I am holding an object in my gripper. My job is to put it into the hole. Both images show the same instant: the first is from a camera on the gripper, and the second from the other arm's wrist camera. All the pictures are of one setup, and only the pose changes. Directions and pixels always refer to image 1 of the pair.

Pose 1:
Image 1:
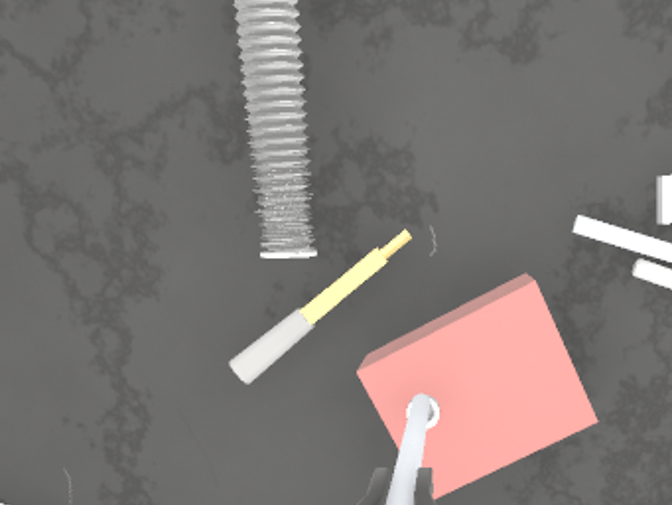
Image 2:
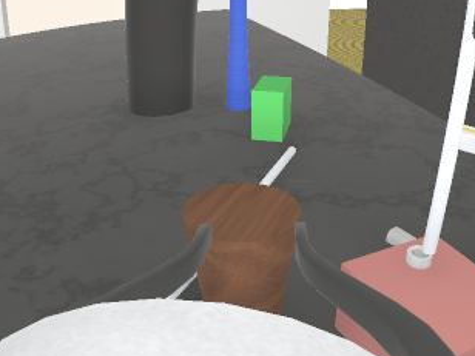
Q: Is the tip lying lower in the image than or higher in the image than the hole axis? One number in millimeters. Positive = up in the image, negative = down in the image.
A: +4
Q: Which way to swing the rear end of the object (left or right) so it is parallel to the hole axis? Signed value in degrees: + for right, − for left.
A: 0
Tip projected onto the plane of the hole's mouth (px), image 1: (421, 402)

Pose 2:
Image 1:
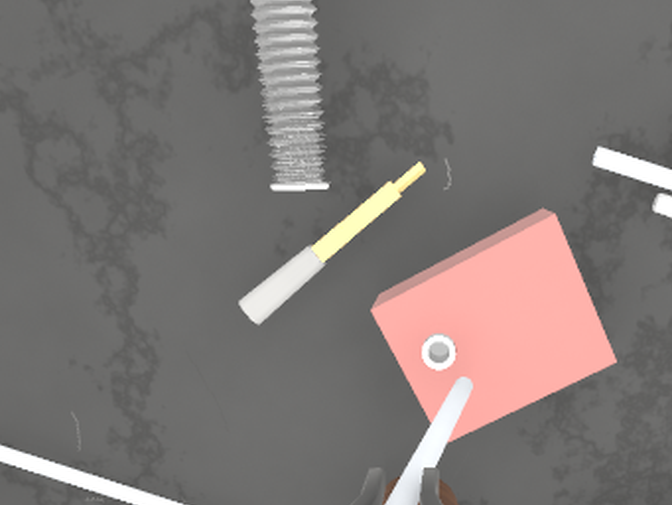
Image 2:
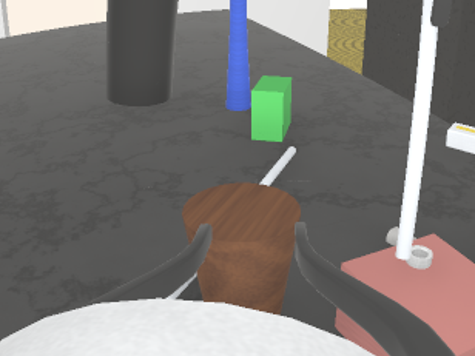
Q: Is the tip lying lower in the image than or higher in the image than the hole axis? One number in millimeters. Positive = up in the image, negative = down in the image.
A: -10
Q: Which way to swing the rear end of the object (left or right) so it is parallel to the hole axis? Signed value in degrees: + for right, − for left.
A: +8
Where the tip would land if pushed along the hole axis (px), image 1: (463, 382)

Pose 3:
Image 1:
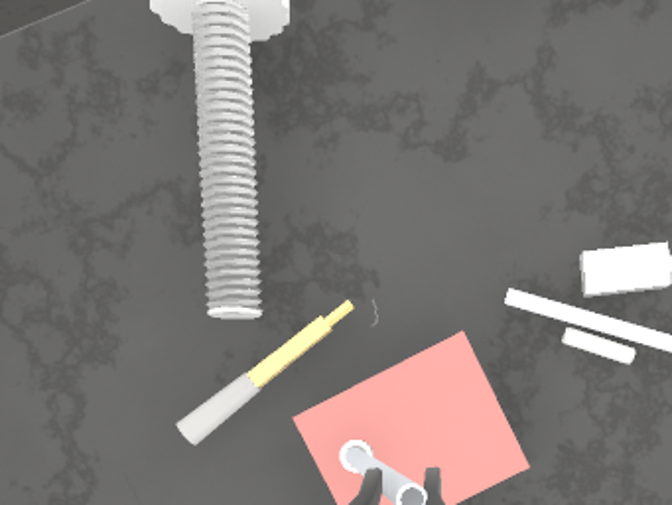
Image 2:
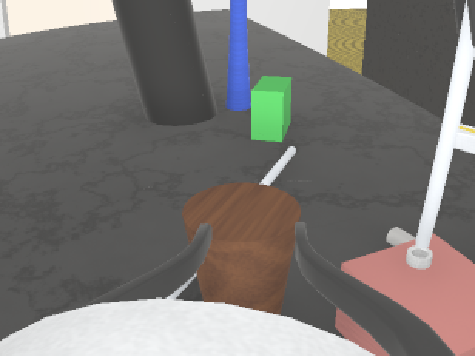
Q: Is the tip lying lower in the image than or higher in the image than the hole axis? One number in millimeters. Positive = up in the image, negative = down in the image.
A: 0
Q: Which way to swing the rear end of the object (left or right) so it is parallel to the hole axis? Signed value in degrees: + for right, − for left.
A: -13
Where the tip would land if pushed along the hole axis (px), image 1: (356, 455)

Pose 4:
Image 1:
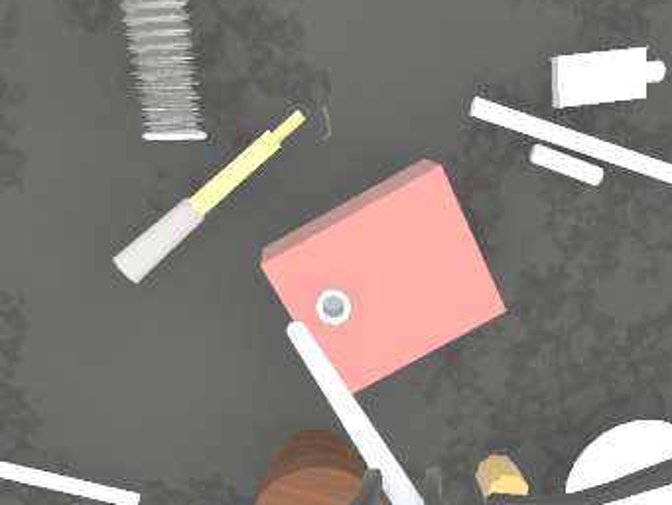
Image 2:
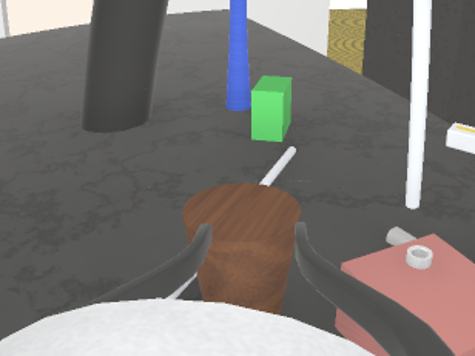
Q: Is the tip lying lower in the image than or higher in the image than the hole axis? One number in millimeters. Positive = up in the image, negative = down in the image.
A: -3
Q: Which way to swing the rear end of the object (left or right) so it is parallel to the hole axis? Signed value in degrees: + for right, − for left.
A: -13
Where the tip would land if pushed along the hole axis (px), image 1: (296, 317)
